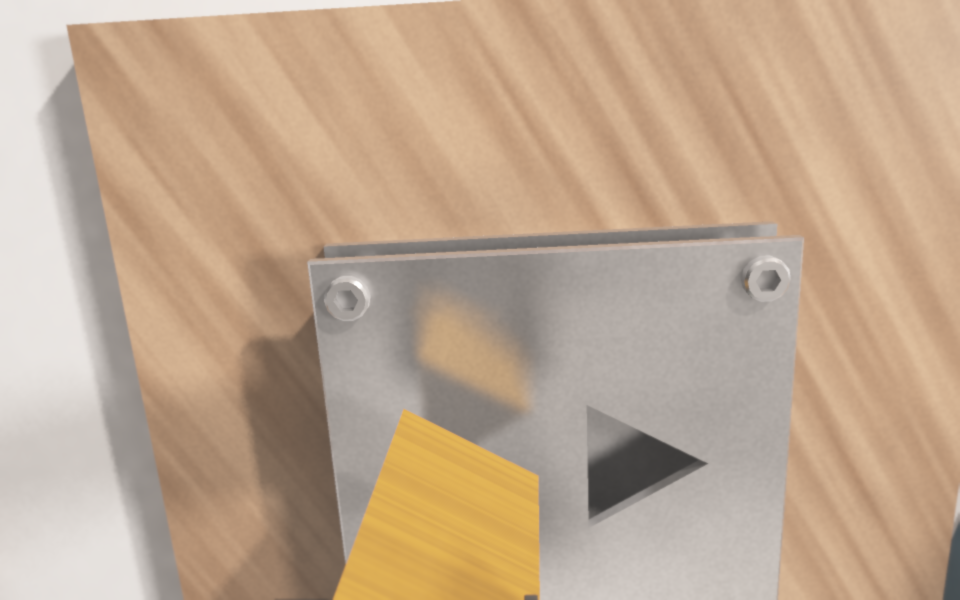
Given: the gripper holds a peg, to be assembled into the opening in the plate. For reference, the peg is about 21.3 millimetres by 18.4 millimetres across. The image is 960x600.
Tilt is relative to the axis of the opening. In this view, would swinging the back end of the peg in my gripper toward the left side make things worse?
Yes
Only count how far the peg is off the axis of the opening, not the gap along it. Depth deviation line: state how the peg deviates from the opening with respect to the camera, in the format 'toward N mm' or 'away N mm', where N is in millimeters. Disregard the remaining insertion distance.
toward 7.4 mm
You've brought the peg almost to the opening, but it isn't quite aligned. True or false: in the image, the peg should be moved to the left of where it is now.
False
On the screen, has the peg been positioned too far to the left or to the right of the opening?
It has been positioned too far to the left.
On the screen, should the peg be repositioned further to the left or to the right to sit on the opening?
It should be repositioned further to the right.
